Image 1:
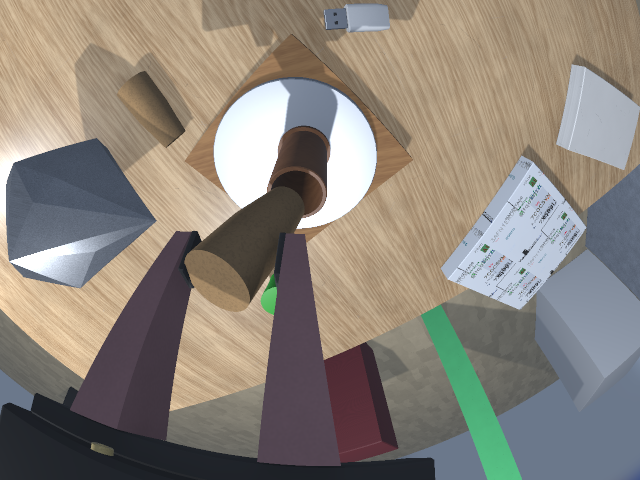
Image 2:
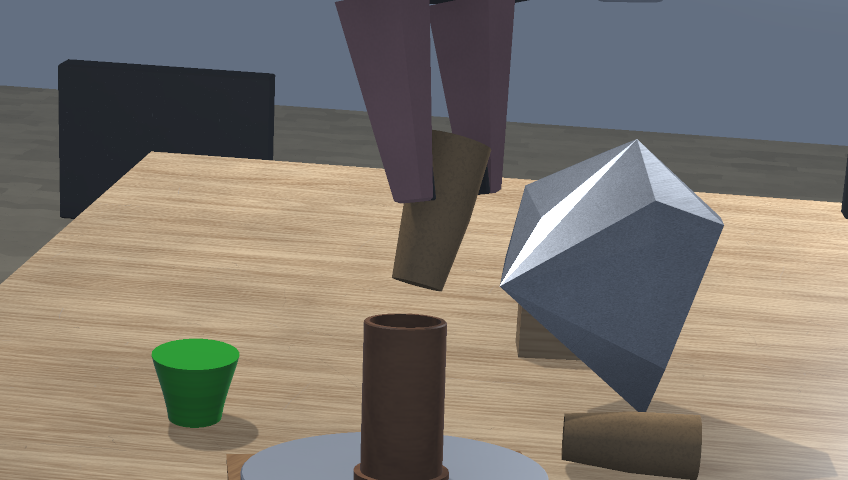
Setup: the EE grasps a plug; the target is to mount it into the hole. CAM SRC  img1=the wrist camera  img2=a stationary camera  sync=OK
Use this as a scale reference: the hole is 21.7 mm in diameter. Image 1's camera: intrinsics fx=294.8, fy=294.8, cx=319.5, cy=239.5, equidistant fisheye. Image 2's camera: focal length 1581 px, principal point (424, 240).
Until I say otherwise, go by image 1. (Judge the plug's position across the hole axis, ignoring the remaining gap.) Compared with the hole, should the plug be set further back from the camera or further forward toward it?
Further back
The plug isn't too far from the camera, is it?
No, it isn't.
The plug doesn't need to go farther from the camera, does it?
Yes, it does.
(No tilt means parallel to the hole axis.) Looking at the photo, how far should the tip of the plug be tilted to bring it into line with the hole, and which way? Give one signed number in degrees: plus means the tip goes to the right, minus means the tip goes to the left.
-19.1°
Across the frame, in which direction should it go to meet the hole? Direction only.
right
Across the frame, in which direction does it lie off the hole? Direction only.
left
